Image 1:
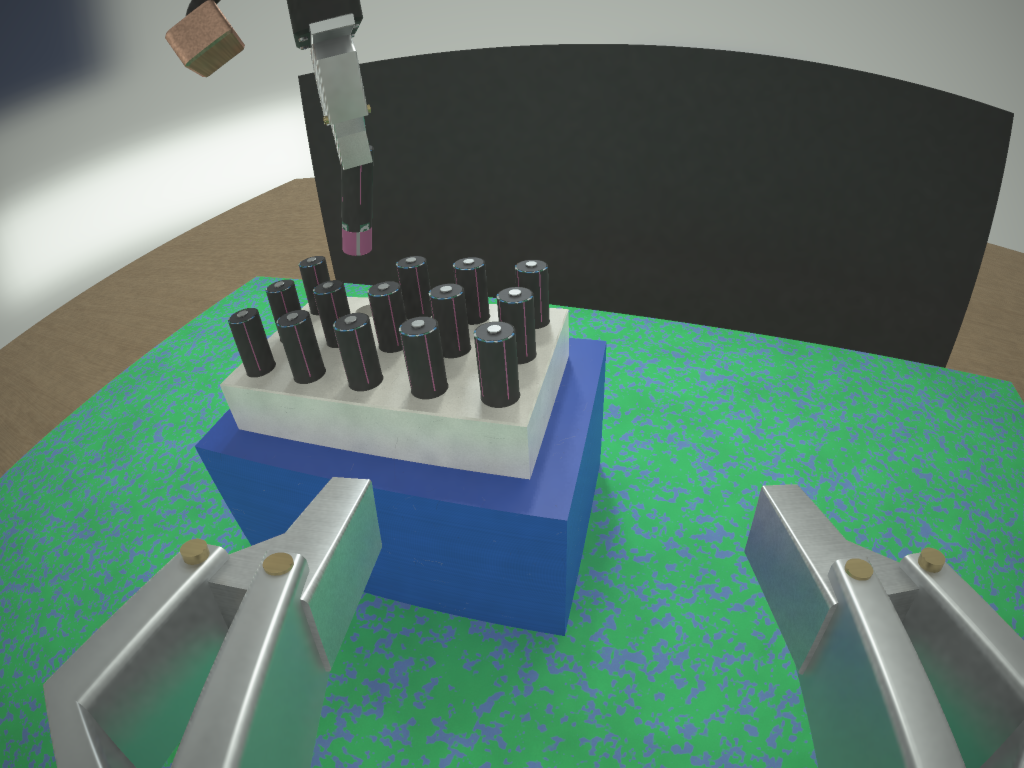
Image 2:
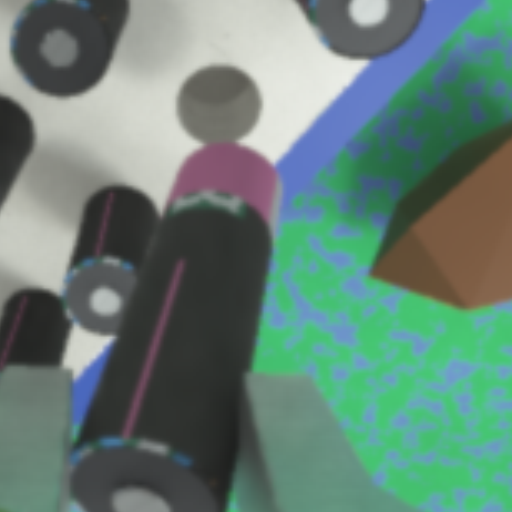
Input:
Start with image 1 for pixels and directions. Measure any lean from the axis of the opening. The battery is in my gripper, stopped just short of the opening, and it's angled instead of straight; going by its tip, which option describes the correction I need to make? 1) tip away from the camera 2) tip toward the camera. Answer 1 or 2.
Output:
2
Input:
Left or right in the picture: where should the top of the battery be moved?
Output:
Left
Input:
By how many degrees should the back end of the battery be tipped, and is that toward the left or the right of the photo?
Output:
9°, toward the left.
